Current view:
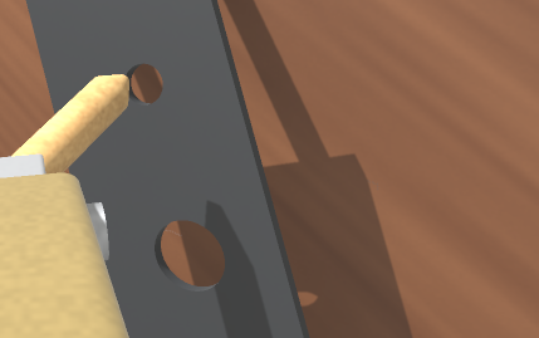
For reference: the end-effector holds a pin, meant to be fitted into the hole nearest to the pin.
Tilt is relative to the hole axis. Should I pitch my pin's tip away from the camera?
Yes.

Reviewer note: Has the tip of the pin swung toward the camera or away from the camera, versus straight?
The tip has swung 15° toward the camera.

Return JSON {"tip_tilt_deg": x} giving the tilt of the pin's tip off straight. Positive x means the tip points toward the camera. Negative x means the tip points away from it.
{"tip_tilt_deg": 15}

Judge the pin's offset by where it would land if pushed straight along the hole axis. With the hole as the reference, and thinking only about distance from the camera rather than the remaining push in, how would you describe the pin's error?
Closer to the camera than the target

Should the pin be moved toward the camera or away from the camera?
away from the camera

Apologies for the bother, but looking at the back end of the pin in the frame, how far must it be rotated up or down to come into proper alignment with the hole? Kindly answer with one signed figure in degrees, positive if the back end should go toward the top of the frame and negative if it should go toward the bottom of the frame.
+26°

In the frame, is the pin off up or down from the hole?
up

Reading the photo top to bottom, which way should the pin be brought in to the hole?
Toward the bottom

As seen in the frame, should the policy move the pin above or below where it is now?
Below
